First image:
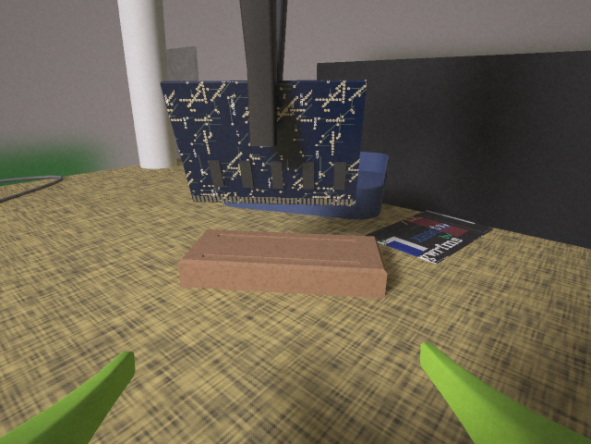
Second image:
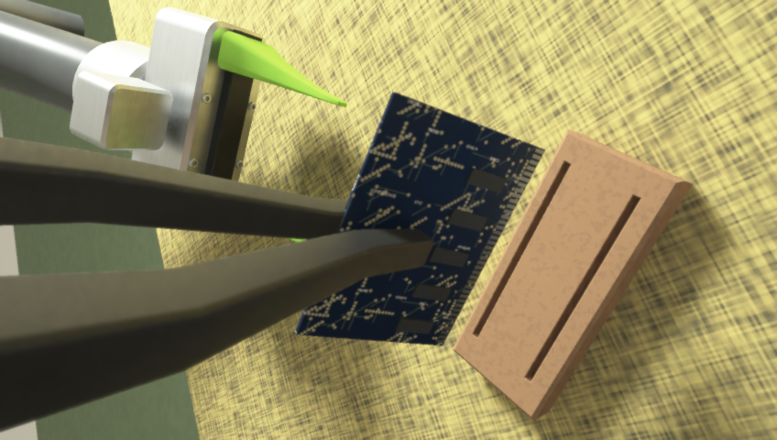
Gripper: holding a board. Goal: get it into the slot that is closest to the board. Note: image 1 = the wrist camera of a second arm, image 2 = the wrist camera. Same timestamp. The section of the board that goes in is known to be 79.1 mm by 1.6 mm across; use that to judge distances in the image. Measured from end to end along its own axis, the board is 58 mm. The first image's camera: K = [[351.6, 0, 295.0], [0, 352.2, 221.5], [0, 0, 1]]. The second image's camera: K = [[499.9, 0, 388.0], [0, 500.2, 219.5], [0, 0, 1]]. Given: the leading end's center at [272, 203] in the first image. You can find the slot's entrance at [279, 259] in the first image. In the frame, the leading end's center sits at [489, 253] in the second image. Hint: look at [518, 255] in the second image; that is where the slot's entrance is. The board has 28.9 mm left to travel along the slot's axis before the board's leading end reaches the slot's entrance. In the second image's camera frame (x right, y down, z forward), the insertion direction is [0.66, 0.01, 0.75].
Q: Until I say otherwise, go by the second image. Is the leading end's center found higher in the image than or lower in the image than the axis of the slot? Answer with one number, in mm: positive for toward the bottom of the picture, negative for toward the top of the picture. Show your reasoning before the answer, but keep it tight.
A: Leading end at [489, 253], slot at [518, 255]
Gap along the axis ≈ 28.9 mm
Pushed straight in, it lands at [527, 250]
Its miss has a component of 3.5 px toward the top of the picture
Scale that way ≈ 2.56 px/mm
Offset = 3.5 / 2.56 = 1.4 mm
Answer: -1.4

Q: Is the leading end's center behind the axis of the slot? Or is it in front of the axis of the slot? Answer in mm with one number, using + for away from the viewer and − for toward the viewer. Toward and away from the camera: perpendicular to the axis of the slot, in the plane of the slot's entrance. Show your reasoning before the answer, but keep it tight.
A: The second image: leading end at [489, 253], slot at [518, 255]
The first image: leading end at [272, 203], slot at [279, 259]
Let g be the gap along the axis, d the offset away from the second image's camera, and s the offset downward in the second image
s ≈ -1.4 mm
In the second image it looks 9.5 mm out along the axis: 0.45 g + 0.89 d + 0.01 s = 9.5
In the first image it looks 27.1 mm out along the axis: 0.89 g - 0.4 d + 0.22 s = 27.1
Solving: g = 29.0 mm, d = -4.0 mm
Answer: -4.0

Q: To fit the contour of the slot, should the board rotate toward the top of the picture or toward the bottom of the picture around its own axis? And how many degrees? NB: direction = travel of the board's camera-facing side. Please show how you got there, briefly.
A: Across its leading end, its midline runs from [443, 340] to [541, 154]
Matched to the slot, that would run from [444, 340] to [541, 154]
So it's rolled about 0°
Answer: 0°

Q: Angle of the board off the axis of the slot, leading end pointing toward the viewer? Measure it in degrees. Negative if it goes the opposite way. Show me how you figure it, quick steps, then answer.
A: Leading end at [489, 253]
50 mm back along its center line: [364, 227]
If it were straight, that would be at [395, 261]
The difference has a component of 35.4 px away from the viewer
At about 2.63 px/mm, that's 35.4 / 2.63 = 13.5 mm
Its tail end leans asin(13.5 / 50) = 16° that way, so its leading end points toward the viewer
Answer: 16
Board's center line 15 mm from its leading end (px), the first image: [270, 177]
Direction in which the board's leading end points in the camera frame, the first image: [0.04, 0.76, 0.65]
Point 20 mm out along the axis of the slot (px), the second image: [492, 257]
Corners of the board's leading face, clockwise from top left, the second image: [540, 153], [543, 155], [445, 342], [442, 339]
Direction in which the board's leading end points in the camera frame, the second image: [0.84, 0.19, 0.51]
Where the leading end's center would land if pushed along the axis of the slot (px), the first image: [273, 256]

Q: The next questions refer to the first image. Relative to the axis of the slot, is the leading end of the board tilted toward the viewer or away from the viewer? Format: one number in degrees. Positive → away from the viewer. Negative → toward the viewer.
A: 20

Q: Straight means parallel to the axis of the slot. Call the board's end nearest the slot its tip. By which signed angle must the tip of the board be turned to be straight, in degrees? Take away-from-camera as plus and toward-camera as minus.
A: -20°
